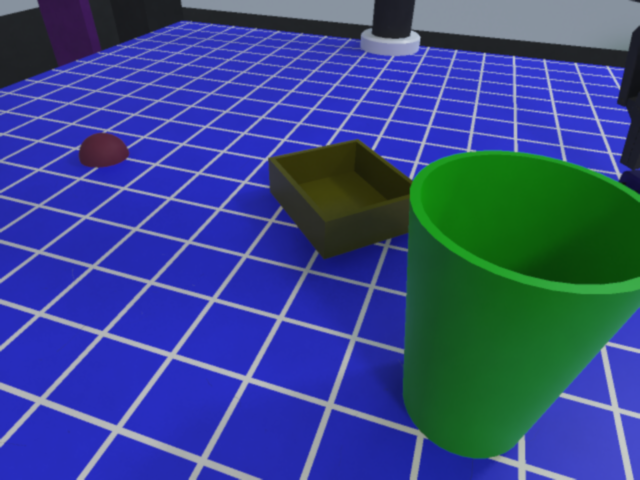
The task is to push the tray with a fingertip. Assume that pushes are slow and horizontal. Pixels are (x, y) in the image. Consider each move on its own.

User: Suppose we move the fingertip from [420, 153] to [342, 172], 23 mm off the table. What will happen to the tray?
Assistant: It slides, and turns counterclockwise by about 15° (seen from above).

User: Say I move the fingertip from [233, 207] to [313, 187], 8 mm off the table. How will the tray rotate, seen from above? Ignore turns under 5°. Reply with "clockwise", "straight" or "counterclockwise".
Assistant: clockwise

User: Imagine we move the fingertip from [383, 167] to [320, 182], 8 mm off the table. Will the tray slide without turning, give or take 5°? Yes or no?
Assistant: No

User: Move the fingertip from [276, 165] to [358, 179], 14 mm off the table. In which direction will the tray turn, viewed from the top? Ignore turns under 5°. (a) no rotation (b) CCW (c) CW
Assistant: c

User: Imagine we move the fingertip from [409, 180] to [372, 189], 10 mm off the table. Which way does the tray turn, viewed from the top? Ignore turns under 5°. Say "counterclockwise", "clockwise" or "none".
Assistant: none

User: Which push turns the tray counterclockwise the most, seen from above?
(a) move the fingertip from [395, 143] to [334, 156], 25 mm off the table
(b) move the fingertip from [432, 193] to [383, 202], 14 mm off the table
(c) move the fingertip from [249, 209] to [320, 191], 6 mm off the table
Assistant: (a)
